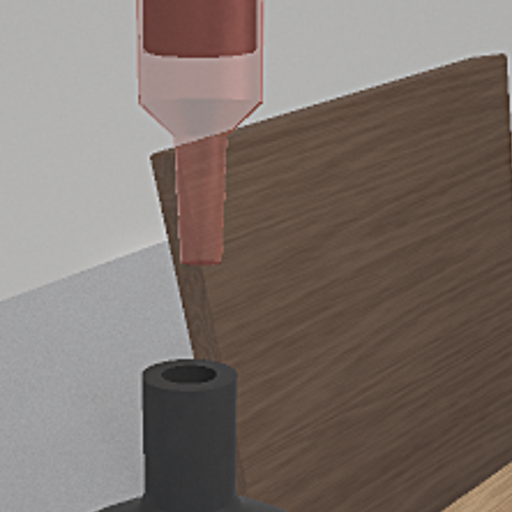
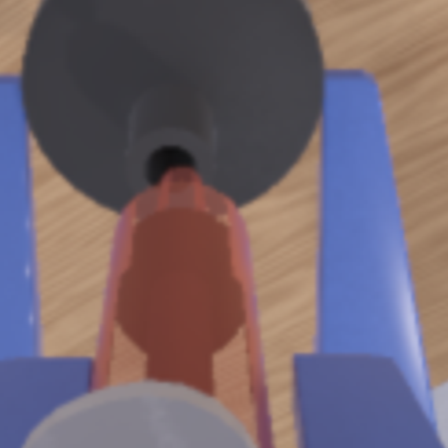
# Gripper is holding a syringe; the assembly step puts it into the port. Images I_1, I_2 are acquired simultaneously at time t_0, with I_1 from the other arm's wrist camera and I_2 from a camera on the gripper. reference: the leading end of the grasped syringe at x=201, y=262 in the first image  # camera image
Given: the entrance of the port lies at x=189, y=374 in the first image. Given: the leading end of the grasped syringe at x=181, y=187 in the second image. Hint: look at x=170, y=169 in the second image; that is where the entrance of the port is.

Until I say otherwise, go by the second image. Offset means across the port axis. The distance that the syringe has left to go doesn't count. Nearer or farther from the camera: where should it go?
farther
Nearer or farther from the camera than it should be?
nearer
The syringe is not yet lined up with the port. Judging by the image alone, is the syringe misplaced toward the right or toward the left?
Toward the right
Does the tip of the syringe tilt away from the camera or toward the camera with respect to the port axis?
Away
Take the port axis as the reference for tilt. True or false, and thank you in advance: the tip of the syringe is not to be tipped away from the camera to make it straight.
True
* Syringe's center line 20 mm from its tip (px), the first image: x=200, y=47
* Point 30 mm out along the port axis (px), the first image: x=186, y=51
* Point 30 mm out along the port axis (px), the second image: x=167, y=320
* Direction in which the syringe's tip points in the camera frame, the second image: [0.00, -0.16, 0.99]
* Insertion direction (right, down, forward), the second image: [0.00, -0.26, 0.97]
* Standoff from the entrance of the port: 11 mm
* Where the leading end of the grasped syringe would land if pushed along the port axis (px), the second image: x=182, y=143
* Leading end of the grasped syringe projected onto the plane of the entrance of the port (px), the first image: x=201, y=364
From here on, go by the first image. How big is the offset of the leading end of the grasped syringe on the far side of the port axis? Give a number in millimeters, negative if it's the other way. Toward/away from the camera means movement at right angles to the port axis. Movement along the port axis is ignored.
3
